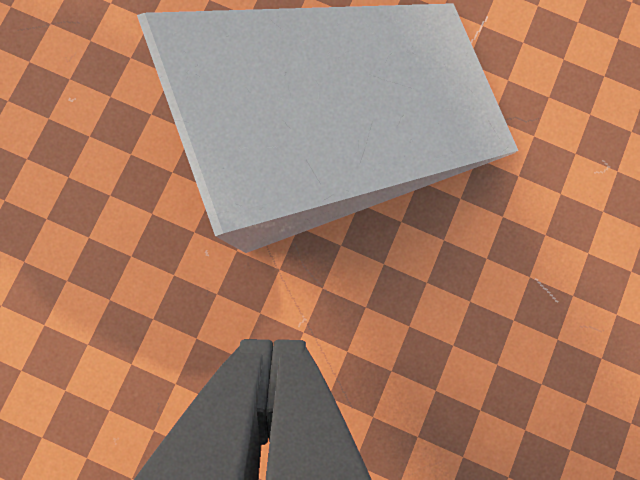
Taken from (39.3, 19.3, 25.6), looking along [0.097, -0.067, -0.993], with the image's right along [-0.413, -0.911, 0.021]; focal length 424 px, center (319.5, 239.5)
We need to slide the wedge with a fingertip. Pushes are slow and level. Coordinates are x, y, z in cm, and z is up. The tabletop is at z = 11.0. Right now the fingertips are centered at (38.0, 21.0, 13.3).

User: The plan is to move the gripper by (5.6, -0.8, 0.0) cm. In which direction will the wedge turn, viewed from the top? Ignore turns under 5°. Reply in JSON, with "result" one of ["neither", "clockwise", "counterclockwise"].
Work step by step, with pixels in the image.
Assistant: The push goes from (274, 357) to (221, 169).
In the image, it goes mostly up.
The center of mass is at (313, 122). Projected to the push's height, it's at (313, 113).
The push's line passes left of the center of mass.
Pushing up, left of the center of mass, turns it clockwise.
Answer: {"result": "clockwise"}

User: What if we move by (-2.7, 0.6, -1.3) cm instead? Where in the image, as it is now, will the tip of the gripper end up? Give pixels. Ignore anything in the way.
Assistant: (294, 441)

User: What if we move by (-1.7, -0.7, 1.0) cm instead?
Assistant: (320, 413)

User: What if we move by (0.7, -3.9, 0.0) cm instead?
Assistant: (387, 276)

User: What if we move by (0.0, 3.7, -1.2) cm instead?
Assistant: (166, 403)

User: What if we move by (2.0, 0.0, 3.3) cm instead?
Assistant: (221, 292)
